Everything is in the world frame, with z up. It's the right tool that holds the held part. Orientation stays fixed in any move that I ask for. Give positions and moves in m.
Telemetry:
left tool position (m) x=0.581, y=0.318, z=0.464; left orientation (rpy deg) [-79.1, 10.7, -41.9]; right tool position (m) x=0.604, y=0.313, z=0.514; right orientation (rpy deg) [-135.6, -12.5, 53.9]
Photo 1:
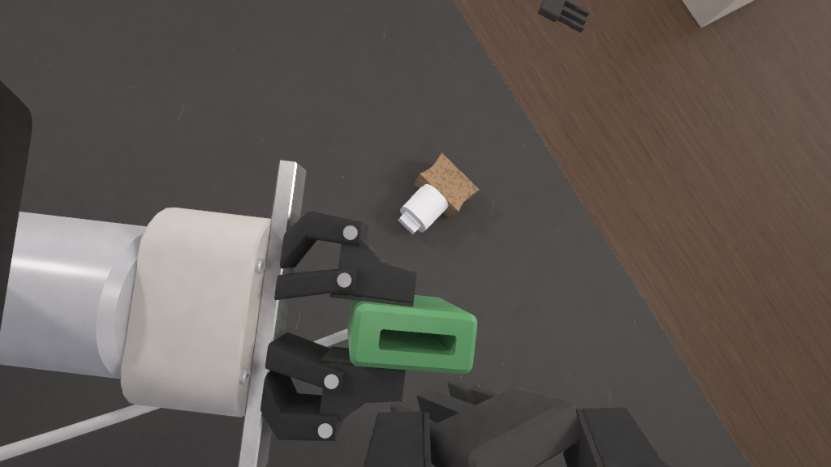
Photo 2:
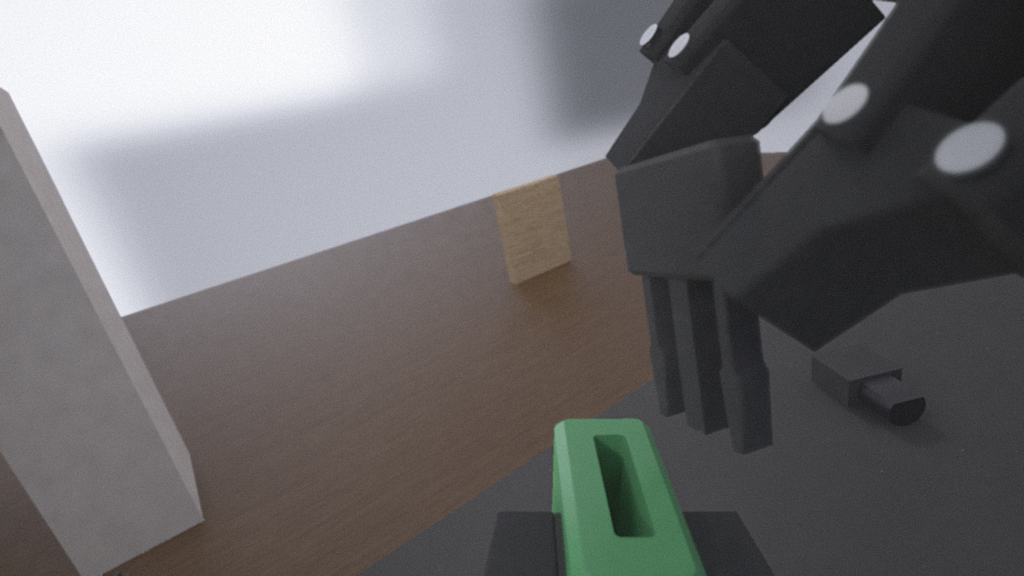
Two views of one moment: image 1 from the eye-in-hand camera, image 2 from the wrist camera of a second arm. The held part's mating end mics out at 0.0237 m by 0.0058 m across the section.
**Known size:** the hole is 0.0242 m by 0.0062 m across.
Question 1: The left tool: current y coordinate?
0.318 m
